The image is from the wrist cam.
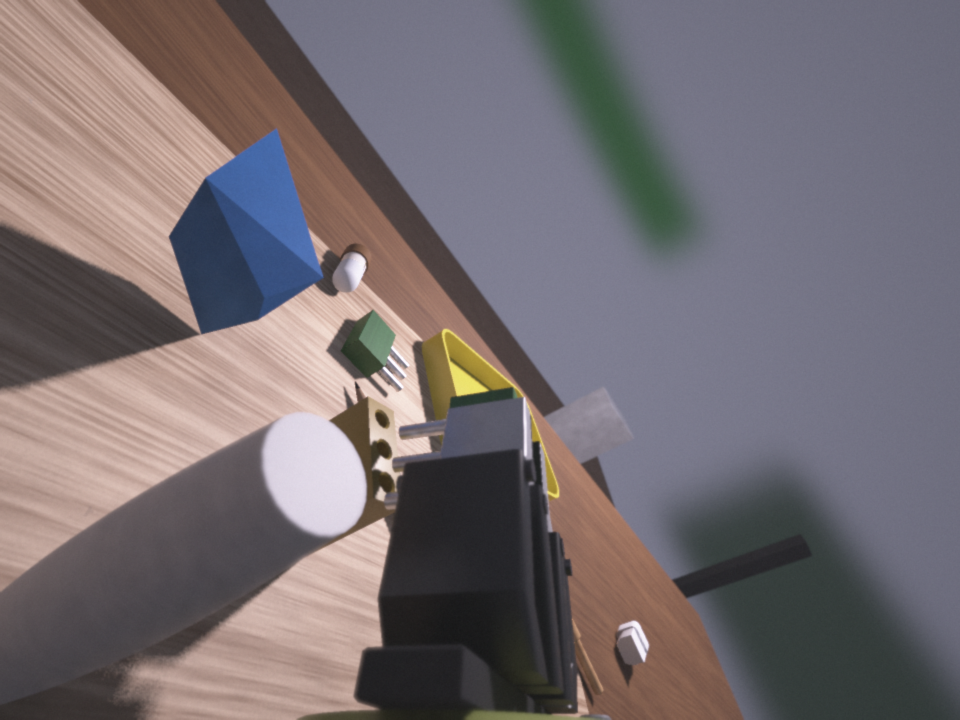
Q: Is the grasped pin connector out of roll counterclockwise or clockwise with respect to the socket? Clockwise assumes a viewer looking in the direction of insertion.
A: clockwise
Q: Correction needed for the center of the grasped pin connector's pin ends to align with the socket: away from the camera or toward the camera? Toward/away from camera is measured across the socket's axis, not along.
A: away
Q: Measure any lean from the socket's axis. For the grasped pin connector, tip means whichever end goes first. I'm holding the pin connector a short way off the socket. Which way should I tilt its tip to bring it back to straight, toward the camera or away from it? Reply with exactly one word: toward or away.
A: away
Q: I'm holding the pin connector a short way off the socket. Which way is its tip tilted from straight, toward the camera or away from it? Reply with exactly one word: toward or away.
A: toward
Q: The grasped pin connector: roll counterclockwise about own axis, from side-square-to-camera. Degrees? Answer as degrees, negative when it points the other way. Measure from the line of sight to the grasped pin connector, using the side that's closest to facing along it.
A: -34
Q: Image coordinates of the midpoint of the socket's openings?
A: [384, 449]
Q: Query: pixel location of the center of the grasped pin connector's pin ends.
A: [395, 464]
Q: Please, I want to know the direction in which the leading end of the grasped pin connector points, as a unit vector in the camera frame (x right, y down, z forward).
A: [-0.96, 0.17, 0.23]
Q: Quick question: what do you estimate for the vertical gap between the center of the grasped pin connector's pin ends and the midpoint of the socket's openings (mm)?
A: 4.0
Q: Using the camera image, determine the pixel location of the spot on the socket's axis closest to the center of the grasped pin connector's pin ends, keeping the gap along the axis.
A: [394, 443]
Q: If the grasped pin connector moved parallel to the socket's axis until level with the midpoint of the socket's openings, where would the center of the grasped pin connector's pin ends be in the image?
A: [385, 470]
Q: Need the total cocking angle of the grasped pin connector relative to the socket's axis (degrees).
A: 20
